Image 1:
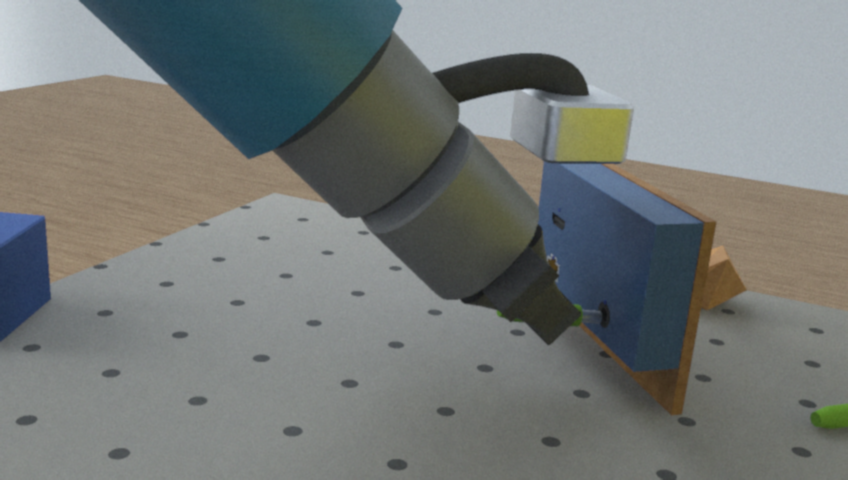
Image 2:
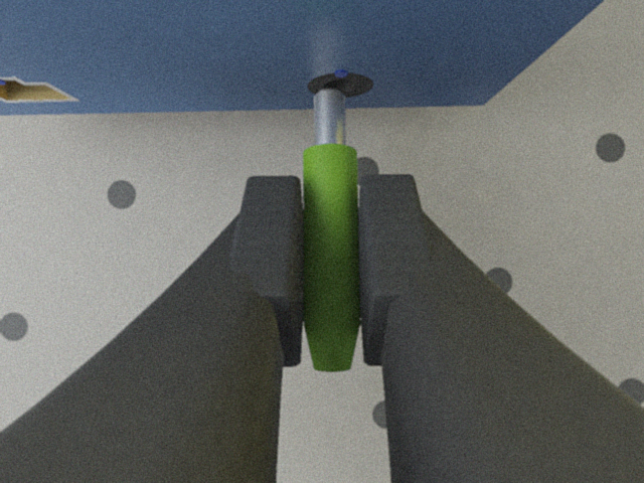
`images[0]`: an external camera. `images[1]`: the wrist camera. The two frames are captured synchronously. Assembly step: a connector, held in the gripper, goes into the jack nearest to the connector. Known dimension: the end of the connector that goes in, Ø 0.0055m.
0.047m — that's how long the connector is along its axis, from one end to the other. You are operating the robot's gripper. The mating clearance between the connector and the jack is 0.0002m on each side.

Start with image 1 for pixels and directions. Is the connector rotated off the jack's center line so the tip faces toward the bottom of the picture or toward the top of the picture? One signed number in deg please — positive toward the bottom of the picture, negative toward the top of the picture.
7
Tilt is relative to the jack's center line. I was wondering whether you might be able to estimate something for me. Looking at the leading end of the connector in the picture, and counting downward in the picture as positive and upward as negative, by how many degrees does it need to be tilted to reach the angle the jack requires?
-7°
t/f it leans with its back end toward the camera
true
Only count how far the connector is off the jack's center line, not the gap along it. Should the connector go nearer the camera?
Yes
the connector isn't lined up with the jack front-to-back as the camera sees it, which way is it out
back, away from the camera
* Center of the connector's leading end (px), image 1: (600, 317)
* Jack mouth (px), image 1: (603, 314)
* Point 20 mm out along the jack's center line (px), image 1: (560, 317)
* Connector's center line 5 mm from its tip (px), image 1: (590, 316)
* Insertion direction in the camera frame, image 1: [0.96, -0.03, 0.28]
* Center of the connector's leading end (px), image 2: (329, 93)
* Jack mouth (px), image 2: (340, 86)
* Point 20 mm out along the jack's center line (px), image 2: (342, 203)
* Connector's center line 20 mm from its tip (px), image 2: (330, 204)
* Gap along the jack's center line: 0.4 mm
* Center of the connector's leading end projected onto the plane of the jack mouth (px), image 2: (329, 91)
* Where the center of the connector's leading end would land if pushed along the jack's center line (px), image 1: (601, 317)
